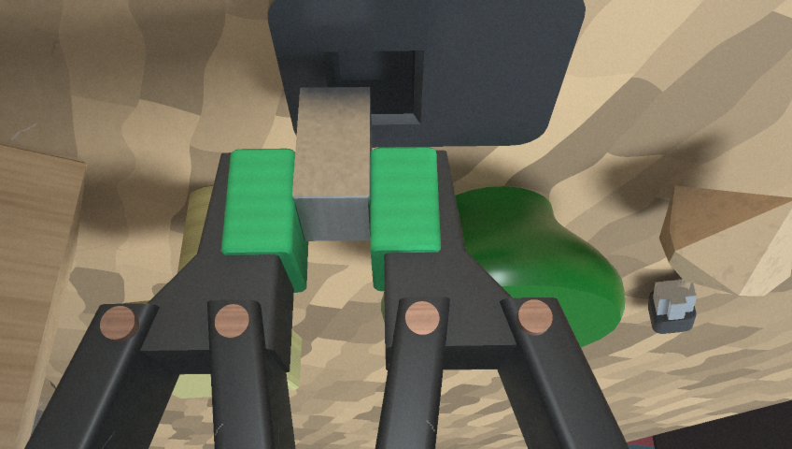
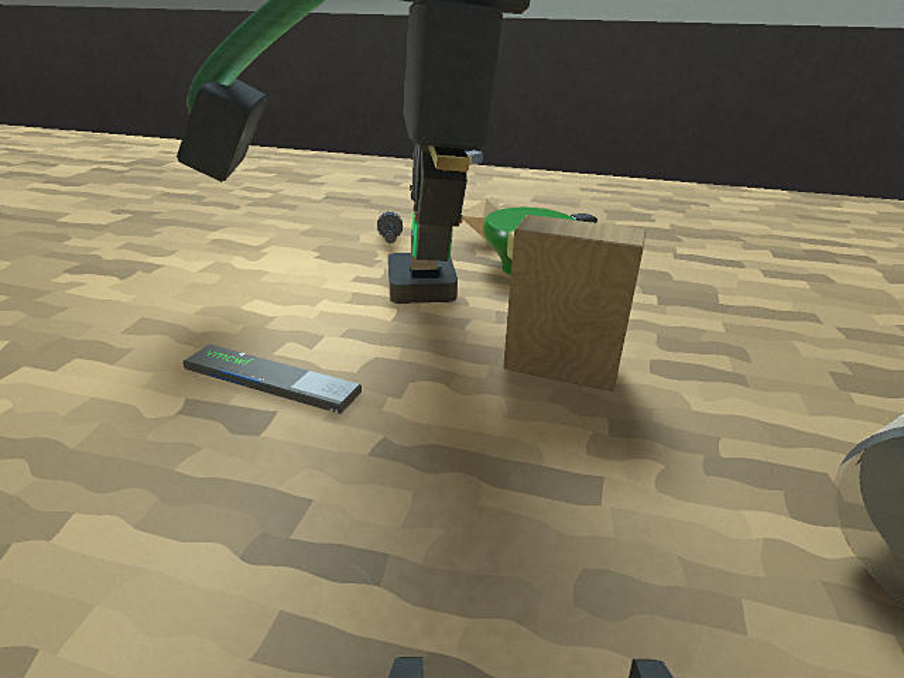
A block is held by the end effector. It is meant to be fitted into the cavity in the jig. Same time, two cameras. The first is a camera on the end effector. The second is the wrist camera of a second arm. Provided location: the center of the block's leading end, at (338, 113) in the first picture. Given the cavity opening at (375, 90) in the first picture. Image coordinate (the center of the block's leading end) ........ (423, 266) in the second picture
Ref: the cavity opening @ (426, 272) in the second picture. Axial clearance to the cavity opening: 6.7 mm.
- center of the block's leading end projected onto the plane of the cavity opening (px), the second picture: (423, 276)
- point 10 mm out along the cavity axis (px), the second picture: (426, 256)
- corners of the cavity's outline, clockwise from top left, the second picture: (411, 268), (439, 267), (442, 276), (413, 277)
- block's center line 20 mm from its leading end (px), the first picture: (334, 217)
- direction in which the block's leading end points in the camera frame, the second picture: [-0.02, 0.86, 0.50]
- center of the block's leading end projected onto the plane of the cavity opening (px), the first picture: (339, 83)
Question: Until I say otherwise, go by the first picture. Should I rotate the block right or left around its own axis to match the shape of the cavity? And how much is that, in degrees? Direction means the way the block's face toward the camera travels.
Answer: 0°
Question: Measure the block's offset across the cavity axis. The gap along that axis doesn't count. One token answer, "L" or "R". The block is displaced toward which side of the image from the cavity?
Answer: L
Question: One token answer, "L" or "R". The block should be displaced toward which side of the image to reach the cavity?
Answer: R
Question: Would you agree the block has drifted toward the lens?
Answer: Yes
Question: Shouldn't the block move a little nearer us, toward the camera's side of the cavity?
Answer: No
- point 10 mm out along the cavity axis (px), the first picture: (375, 136)
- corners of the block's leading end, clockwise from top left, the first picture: (300, 86), (370, 85), (372, 138), (310, 138)
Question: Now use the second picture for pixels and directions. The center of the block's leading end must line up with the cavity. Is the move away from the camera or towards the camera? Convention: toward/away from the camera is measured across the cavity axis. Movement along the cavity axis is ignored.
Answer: away
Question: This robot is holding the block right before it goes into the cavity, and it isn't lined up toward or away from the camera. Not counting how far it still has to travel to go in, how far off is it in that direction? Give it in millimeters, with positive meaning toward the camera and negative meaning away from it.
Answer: +6 mm
